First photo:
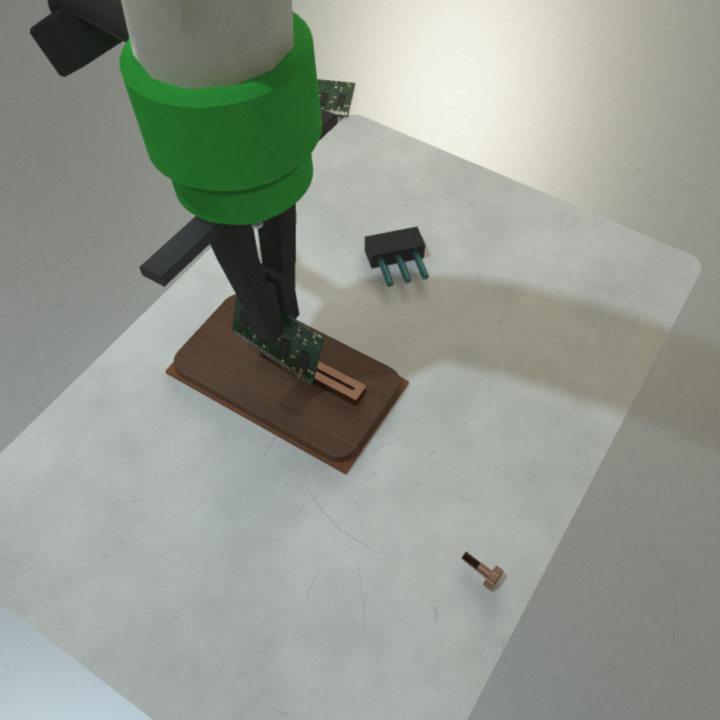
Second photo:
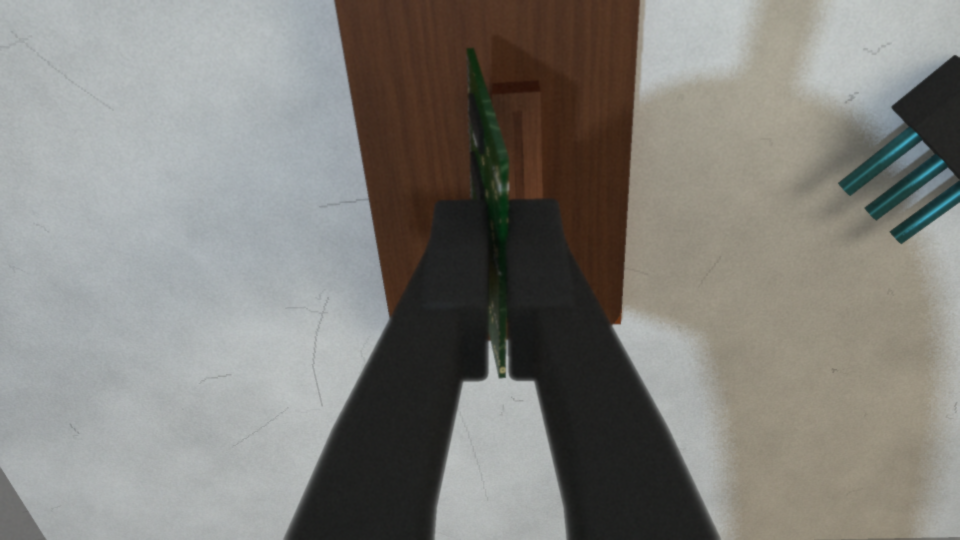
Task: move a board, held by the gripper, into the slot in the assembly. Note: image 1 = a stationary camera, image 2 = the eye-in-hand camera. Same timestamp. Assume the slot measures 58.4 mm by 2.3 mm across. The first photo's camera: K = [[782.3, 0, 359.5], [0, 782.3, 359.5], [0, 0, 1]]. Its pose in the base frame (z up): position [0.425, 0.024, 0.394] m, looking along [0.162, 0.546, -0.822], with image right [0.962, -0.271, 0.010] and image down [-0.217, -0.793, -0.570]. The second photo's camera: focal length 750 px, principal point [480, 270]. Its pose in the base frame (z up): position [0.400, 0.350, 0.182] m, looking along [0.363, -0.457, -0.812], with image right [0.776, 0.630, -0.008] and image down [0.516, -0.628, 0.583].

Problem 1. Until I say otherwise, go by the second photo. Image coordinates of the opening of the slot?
[520, 217]
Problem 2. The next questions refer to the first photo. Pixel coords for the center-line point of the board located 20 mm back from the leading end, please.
[275, 336]
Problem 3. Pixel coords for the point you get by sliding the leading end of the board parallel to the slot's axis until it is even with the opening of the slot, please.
[272, 365]
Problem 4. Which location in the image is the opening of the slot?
[311, 367]
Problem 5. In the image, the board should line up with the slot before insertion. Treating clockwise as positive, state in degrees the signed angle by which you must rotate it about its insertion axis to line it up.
-2°
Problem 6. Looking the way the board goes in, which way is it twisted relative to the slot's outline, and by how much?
Clockwise, 2°
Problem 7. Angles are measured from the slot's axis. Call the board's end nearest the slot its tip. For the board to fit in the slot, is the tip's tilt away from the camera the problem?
No
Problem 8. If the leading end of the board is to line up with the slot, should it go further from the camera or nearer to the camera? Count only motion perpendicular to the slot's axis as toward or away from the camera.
Nearer
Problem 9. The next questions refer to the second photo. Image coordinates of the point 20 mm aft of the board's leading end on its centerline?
[485, 214]
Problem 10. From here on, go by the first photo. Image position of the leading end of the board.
[271, 358]
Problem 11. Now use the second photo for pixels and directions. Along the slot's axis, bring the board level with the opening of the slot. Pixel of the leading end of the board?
[473, 149]
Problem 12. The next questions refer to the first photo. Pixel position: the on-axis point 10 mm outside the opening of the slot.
[311, 357]
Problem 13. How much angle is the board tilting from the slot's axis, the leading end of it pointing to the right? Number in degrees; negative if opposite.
-11
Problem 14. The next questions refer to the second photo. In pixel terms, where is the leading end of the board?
[472, 162]
